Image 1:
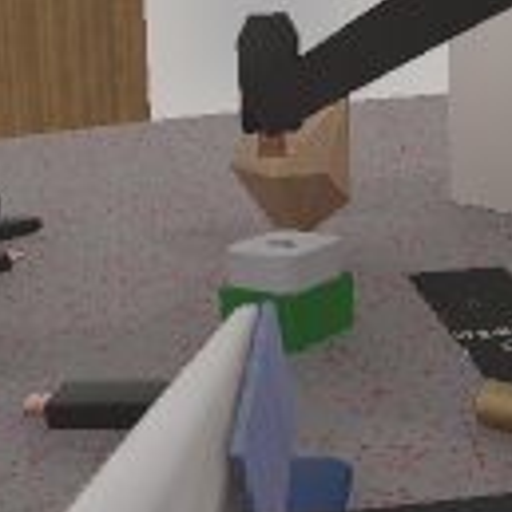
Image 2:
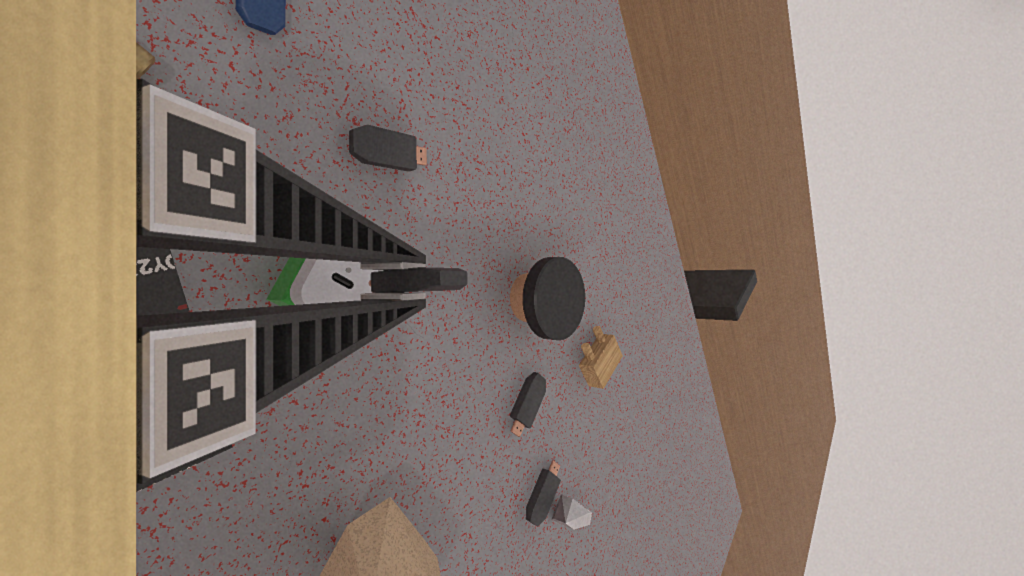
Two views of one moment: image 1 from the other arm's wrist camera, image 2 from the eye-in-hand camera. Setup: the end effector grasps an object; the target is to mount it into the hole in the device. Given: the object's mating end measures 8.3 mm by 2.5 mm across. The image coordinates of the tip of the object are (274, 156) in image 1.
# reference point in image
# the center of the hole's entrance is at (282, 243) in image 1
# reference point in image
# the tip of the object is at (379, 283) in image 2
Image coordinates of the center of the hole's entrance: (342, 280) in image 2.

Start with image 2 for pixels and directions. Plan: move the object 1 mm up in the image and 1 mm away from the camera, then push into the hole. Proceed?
Not yet. That move goes the wrong way. Swing the object's tail end 2° down in the image, pivoting on its tip. Twist it 28° clockwise, as seen from its tail end. Shift the object 1 mm up in the image and 1 mm towards the camera. Then slide it straight in.
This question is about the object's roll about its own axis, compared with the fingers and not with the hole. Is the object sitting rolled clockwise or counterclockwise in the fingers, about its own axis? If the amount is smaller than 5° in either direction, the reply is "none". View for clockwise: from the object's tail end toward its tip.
none
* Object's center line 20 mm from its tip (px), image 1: (270, 79)
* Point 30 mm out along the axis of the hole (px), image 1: (276, 129)
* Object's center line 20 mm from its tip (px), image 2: (416, 280)
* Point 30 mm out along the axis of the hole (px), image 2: (389, 280)
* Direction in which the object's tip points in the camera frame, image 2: [-0.73, 0.04, 0.68]
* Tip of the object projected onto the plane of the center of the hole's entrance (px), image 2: (345, 282)
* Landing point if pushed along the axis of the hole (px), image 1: (278, 243)
